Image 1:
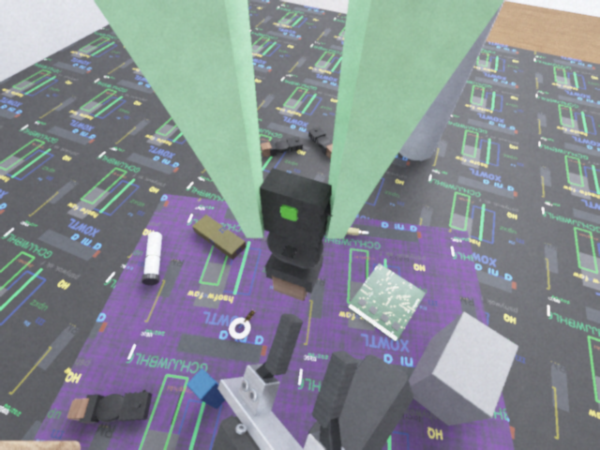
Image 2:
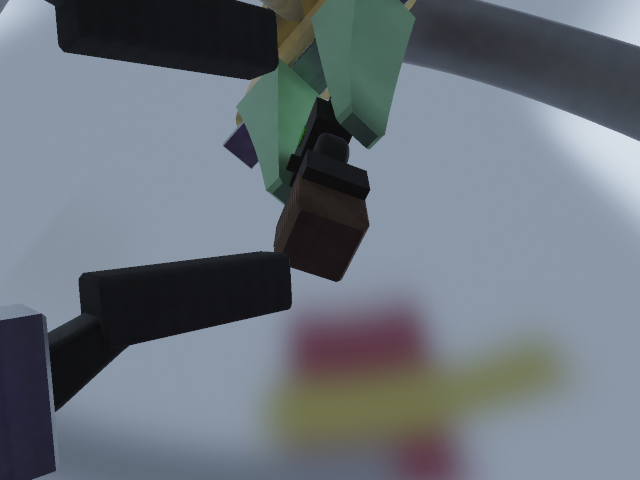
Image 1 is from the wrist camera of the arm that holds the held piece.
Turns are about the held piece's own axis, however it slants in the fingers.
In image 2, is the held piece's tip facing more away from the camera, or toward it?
toward
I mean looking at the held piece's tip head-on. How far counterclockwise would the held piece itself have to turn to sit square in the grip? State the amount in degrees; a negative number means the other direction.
-21
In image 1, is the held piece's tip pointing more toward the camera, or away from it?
away
